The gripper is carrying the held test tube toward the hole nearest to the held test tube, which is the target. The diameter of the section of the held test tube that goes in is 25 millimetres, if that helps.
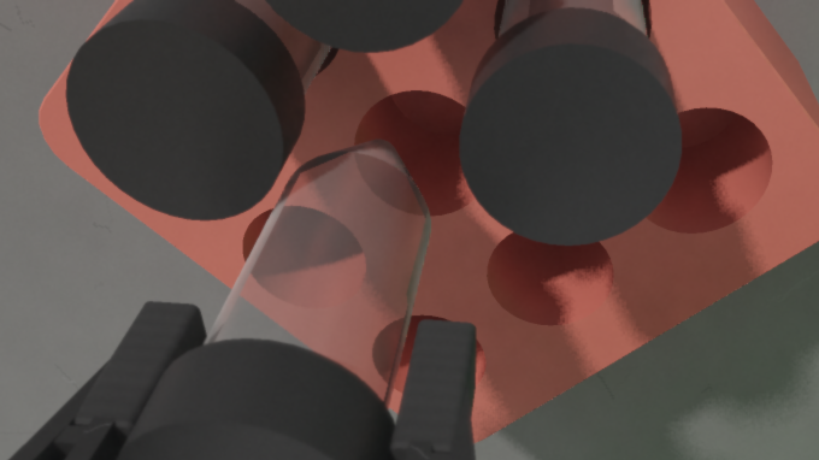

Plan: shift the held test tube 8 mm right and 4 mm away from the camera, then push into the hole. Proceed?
Yes. It's already straight, so go ahead.
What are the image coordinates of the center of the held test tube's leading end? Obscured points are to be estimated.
(380, 154)
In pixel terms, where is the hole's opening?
(422, 156)
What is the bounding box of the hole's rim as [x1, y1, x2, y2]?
[354, 90, 491, 216]
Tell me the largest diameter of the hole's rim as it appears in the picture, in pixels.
140 px
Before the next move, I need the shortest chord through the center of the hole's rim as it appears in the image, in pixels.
122 px
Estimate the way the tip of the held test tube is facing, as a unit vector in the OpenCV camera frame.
[0.09, -0.65, 0.75]
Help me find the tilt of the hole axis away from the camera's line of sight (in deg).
30°
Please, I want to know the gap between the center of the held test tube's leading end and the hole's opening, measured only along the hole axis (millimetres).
11 mm
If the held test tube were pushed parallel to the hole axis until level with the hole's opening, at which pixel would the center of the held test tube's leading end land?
(390, 126)
